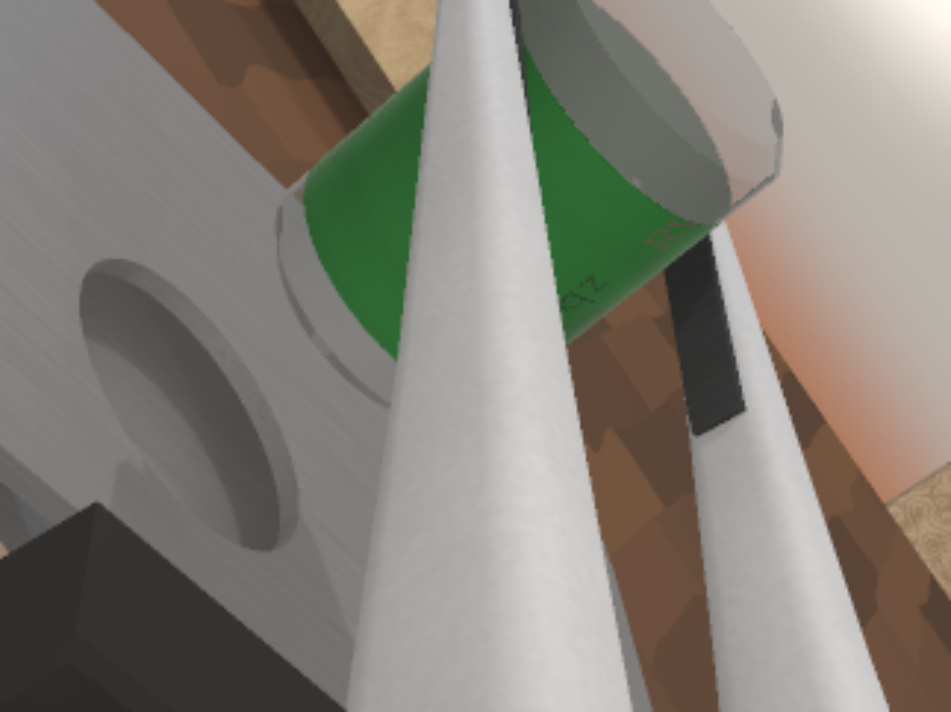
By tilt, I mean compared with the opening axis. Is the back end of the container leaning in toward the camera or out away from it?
toward
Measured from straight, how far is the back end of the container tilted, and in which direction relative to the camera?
11°, toward the camera
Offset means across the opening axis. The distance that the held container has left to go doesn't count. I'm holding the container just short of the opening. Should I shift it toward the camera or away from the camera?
I should shift it away from the camera.
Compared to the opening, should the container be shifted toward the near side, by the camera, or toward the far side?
Toward the far side, 4.4 mm.
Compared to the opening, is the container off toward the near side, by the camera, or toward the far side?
Toward the near side, 4.4 mm.
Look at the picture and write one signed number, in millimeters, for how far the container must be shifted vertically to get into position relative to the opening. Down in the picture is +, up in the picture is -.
-2.5 mm
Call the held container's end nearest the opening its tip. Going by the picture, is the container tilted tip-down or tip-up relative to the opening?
tip-down
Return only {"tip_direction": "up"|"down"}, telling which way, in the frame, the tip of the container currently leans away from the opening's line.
{"tip_direction": "down"}
